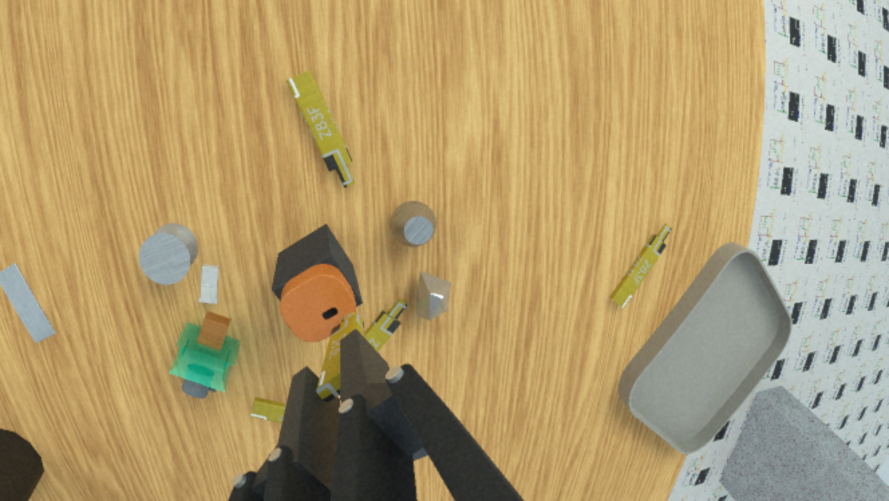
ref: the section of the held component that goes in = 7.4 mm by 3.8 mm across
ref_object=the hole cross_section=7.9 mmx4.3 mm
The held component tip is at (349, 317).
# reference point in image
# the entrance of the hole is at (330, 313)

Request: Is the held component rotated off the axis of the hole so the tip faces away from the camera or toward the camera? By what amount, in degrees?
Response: Away, 8°
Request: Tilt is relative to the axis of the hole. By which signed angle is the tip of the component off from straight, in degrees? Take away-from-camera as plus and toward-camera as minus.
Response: +8°
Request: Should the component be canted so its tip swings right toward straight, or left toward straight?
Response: Left
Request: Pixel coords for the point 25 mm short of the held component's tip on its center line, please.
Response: (346, 336)
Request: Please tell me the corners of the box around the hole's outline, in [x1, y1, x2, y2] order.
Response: [321, 307, 338, 319]
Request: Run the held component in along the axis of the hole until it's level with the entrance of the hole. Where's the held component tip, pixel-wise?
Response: (348, 312)
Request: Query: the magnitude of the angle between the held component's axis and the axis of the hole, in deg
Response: 10°
